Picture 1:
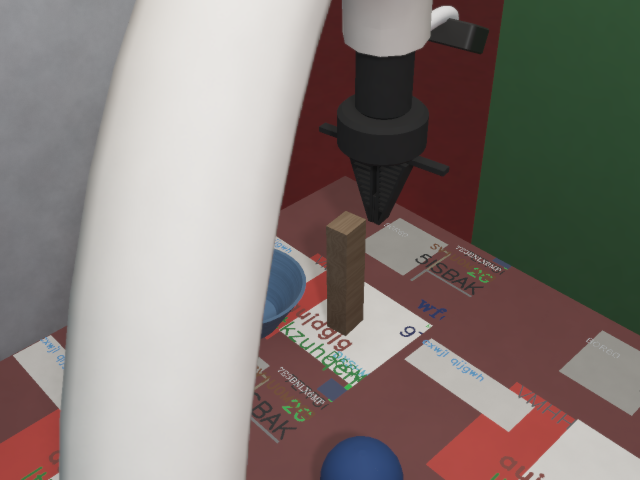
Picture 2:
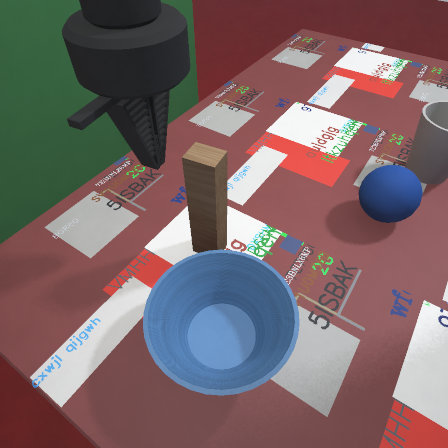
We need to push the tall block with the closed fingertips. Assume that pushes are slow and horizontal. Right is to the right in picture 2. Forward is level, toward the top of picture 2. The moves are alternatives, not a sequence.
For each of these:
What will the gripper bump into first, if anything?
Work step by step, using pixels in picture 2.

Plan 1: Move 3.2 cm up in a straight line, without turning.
Path of the gripper's tip: [153, 163] to [147, 132]
Height above the table: 9.5 cm to 12.7 cm
Nothing is in the way.
Answer: Nothing

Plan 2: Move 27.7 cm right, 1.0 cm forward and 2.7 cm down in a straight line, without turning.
Path of the gripper's tip: [153, 163] to [445, 178]
Height above the table: 9.5 cm to 6.7 cm
After 3.4 cm, a finger hits the tall block at [188, 150].
Answer: The tall block
